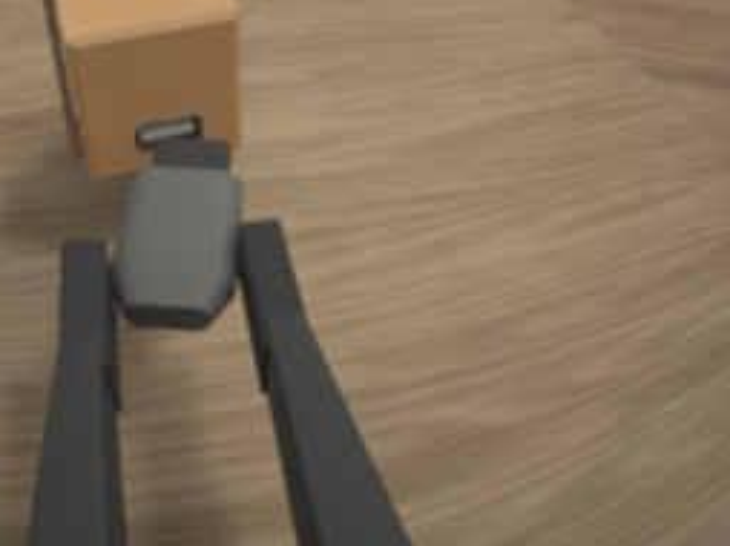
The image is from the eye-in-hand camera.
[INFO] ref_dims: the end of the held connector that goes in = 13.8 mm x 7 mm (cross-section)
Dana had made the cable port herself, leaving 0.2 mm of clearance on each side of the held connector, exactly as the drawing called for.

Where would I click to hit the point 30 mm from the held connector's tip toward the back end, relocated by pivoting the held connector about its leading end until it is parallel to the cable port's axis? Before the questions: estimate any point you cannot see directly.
(245, 273)

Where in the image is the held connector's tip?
(194, 151)

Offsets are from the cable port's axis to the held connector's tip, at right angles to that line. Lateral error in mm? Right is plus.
3 mm

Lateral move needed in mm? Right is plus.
-3 mm

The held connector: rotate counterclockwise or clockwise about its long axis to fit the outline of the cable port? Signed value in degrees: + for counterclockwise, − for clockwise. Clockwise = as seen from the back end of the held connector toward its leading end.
0.0

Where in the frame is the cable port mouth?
(169, 134)

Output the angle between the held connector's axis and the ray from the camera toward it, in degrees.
42.1 degrees

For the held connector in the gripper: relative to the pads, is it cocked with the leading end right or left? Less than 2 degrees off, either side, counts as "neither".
Right

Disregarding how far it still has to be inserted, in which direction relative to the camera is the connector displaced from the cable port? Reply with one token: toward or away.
toward

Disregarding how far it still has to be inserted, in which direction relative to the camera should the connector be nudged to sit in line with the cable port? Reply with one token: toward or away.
away

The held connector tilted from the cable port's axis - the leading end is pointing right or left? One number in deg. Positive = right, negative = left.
21.0

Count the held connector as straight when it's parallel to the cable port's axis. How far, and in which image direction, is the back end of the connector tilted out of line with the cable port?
21.0° to the left

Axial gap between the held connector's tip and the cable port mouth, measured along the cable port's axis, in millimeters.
13 mm

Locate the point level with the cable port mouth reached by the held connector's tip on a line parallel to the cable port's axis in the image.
(177, 111)
